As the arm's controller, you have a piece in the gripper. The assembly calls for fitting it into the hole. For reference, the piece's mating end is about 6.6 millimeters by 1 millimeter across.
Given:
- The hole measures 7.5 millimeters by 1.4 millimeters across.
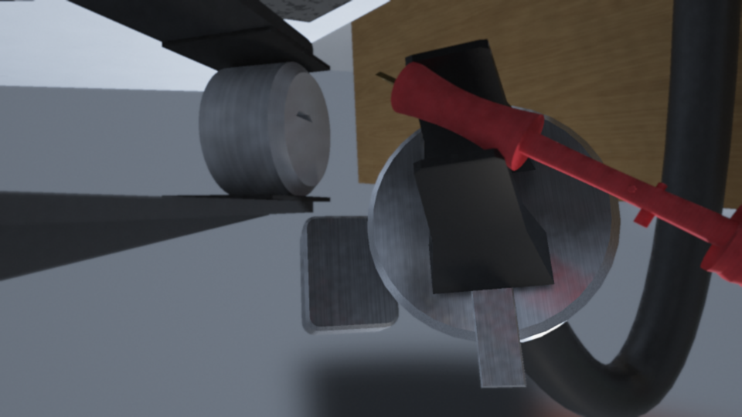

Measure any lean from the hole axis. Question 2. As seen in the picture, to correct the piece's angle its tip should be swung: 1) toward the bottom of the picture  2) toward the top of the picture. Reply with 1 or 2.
1
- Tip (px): [383, 76]
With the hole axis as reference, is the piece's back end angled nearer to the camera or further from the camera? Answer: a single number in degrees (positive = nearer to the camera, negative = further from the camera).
20
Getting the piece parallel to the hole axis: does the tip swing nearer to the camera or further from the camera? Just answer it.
Nearer
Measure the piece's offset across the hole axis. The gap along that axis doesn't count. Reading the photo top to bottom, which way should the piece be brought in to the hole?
Toward the bottom
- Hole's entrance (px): [304, 115]
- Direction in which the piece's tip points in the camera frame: [-0.76, -0.48, 0.44]
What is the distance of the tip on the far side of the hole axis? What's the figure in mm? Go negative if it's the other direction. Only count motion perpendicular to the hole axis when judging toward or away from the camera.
9.0
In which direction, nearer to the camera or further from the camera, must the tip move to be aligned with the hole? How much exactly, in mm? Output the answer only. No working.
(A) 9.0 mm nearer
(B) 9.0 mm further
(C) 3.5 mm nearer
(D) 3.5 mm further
A
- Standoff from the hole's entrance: 13.8 mm
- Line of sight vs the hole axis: 66 degrees
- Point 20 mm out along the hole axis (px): [406, 109]
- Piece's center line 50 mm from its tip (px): [637, 193]
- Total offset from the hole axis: 11.0 mm
